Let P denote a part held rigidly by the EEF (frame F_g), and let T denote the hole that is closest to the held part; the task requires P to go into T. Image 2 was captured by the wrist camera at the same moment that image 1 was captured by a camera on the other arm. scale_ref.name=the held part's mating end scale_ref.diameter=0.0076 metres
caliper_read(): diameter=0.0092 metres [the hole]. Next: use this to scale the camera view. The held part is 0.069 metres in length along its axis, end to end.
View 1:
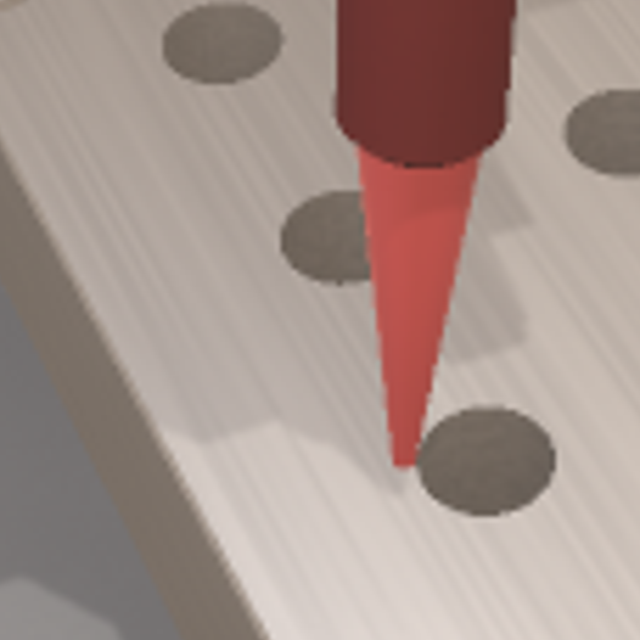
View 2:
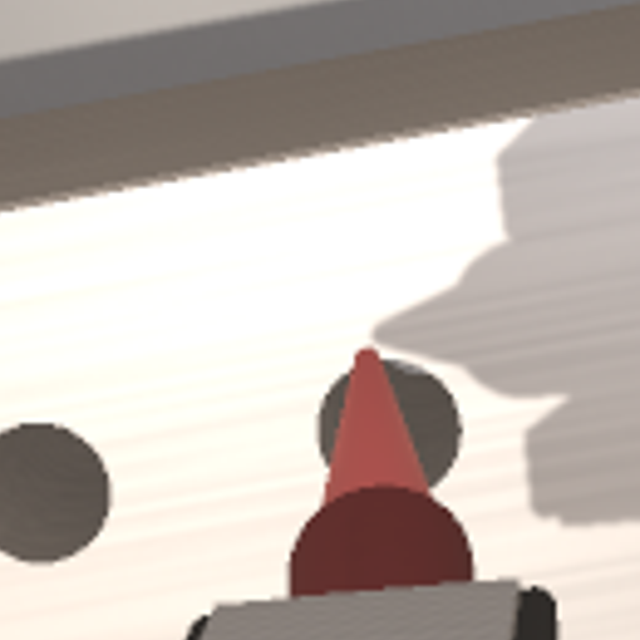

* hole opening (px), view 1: (486, 460)
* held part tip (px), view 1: (403, 461)
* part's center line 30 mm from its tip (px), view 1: (423, 74)
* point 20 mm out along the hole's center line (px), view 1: (477, 256)
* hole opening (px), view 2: (389, 430)
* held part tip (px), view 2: (367, 357)
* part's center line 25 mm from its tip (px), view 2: (379, 550)
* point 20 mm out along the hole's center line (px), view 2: (352, 544)
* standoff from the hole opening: 3.3 mm
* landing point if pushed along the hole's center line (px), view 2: (372, 342)
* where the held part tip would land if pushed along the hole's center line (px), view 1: (406, 492)

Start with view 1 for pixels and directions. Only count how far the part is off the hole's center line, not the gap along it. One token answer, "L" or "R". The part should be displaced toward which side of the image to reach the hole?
R

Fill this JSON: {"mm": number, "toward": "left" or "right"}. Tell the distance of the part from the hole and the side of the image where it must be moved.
{"mm": 5.4, "toward": "right"}

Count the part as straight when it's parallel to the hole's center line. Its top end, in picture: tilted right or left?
right

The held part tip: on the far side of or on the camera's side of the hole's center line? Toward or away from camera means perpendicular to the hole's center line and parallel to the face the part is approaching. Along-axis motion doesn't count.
camera's side

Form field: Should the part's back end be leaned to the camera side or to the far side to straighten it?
The back end should be leaned 9° to the camera side.

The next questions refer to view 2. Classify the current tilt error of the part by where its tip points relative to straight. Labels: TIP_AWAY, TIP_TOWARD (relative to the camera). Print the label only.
TIP_TOWARD

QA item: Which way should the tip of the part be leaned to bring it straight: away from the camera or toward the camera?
The tip should be leaned 4° away from the camera.
